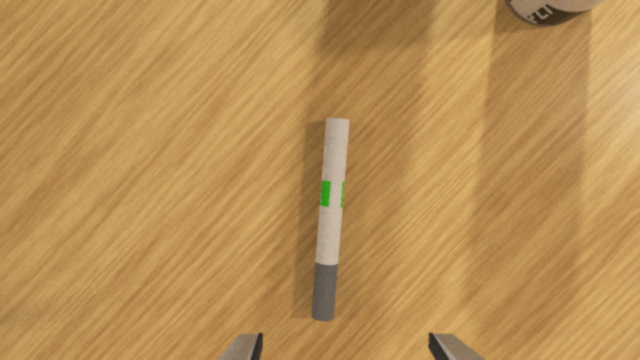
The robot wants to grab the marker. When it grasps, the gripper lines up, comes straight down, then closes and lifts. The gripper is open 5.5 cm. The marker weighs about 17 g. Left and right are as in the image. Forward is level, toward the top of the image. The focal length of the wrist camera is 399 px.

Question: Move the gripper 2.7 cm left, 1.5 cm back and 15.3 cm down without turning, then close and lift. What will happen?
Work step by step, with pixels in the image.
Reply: Open fingertips: [253, 260] and [330, 260]
Their height above the table: 0.4 cm
Way in: a finger hits the marker at [331, 264].
Answer: A finger hits the marker on the way in.
